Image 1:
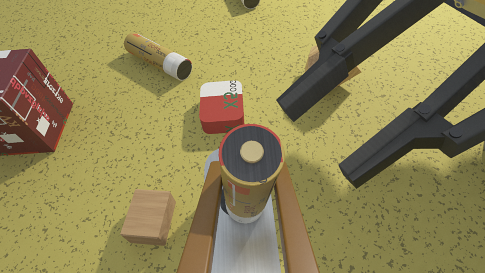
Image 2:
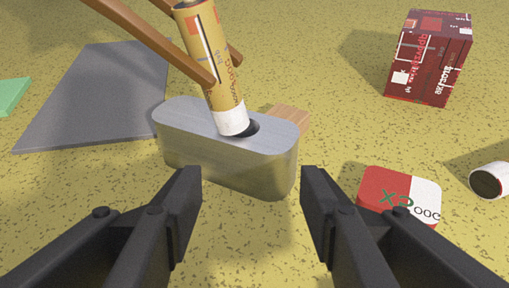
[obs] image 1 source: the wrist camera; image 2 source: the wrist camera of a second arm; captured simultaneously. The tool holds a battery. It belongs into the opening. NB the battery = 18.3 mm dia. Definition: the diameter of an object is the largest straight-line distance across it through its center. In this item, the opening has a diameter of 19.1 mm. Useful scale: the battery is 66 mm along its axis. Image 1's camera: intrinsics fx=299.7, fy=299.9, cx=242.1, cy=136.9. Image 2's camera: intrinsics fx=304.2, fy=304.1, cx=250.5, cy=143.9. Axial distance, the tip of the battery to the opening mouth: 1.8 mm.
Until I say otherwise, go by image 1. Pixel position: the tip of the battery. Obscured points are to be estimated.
[245, 203]

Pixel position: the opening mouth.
[238, 198]

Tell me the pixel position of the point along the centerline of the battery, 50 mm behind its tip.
[249, 170]

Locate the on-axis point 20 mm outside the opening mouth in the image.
[235, 178]

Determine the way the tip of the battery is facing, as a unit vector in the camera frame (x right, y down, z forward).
[-0.02, 0.41, 0.91]

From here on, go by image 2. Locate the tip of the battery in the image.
[233, 125]

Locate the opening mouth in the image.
[242, 127]

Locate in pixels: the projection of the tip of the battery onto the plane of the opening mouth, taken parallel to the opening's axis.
[233, 128]

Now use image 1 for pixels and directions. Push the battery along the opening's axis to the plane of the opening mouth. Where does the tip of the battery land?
[245, 205]

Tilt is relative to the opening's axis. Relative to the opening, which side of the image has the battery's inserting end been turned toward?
Left

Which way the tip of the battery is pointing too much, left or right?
It points too much to the left.

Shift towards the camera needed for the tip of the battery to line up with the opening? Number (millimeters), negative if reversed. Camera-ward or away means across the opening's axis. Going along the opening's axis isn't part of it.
-4.1

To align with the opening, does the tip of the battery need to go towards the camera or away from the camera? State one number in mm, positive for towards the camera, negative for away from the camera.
-4.1

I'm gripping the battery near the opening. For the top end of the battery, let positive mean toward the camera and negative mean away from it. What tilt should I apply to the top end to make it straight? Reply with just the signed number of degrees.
-12

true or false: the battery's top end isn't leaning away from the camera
true
